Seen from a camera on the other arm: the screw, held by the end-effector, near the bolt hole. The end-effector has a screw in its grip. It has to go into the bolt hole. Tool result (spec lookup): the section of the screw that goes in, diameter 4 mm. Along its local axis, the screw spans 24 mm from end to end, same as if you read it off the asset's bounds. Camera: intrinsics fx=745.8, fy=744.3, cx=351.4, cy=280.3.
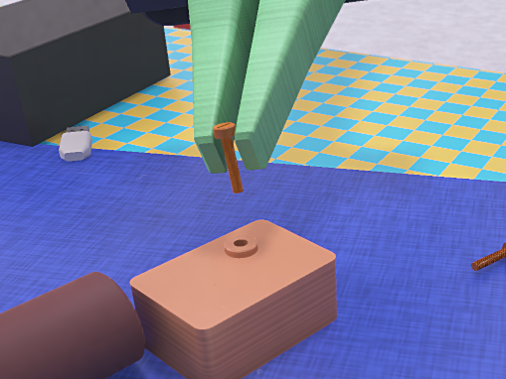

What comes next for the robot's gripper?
Swing the screw's rear end 6° right and 7° toward the camera, pivoting on its tip. Move the screw 1.0 mm left and 3.7 mm toward the camera. Then guide it straight in.

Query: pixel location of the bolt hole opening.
[240, 243]

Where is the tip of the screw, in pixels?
[238, 191]

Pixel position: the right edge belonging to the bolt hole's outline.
[248, 242]

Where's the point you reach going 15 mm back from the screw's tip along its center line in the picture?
[229, 151]

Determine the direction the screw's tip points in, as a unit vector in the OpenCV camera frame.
[0.14, 0.88, 0.46]

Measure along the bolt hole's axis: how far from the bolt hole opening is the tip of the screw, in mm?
18.8 mm

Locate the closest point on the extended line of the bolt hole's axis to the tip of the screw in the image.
[235, 196]

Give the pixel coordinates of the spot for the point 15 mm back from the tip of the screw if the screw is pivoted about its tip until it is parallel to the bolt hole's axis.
[234, 152]

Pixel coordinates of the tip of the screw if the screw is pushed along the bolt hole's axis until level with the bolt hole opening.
[242, 237]
